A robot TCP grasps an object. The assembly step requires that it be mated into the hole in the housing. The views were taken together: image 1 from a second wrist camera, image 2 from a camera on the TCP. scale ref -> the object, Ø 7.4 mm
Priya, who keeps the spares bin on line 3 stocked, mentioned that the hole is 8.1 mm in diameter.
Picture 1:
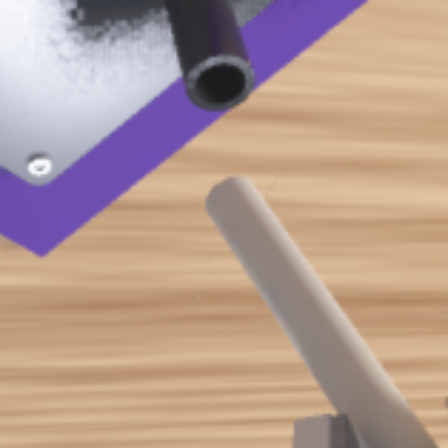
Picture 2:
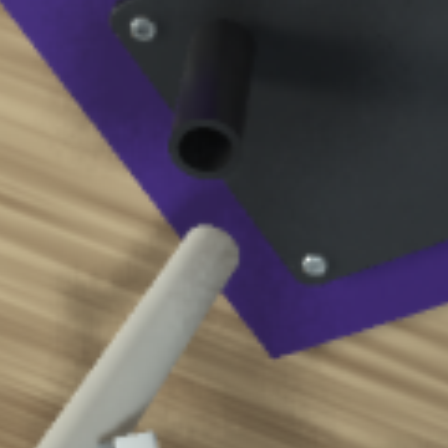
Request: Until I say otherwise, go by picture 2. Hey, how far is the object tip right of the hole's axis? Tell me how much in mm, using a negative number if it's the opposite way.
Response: 3.2
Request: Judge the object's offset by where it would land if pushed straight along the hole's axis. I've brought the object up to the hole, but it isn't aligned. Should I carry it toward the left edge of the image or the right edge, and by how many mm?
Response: The left edge, 3.2 mm
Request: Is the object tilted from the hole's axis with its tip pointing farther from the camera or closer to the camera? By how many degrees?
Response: 3° farther
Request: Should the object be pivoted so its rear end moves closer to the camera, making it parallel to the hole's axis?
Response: no
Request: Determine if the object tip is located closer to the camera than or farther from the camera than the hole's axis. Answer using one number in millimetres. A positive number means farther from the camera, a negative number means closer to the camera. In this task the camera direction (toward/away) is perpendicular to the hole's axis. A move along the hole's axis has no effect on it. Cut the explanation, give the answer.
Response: -0.9
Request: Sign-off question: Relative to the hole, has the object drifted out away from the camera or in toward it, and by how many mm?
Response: In toward the camera, 0.9 mm
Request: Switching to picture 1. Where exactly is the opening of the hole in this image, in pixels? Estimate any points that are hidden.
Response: x=220, y=84
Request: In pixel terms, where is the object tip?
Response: x=227, y=193
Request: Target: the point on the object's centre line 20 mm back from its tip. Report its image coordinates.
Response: x=295, y=295
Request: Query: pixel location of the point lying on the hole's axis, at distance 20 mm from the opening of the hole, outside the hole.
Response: x=244, y=170
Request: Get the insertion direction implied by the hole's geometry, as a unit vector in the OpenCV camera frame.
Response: [-0.24, -0.59, 0.77]
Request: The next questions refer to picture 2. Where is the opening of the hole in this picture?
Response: x=205, y=149
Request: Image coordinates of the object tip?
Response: x=213, y=247
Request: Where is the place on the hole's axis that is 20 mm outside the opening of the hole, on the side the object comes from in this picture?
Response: x=191, y=233
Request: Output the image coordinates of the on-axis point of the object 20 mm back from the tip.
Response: x=154, y=336
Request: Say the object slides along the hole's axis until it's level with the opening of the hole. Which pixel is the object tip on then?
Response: x=227, y=148
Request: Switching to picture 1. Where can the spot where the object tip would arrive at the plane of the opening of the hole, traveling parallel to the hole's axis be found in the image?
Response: x=200, y=91
